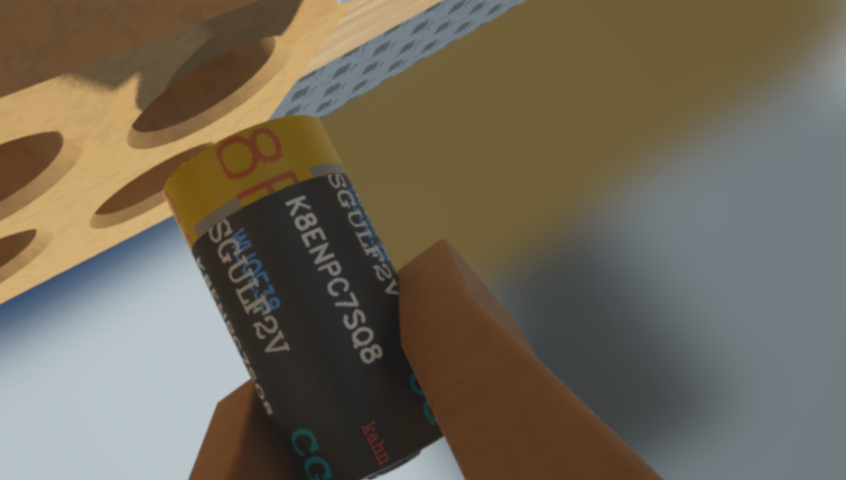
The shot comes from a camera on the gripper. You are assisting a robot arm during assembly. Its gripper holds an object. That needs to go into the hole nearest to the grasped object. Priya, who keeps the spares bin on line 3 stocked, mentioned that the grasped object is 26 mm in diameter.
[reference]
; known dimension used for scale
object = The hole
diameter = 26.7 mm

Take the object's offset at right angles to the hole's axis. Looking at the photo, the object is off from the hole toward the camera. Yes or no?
Yes

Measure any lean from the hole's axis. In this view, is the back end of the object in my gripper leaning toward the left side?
Yes

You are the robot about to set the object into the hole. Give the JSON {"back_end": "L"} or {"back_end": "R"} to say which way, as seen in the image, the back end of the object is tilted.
{"back_end": "L"}

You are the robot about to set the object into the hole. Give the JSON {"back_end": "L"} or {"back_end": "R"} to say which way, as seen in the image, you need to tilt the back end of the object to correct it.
{"back_end": "R"}

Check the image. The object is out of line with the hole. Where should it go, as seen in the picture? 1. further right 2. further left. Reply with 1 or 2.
1

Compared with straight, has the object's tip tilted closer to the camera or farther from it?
Farther from the camera.
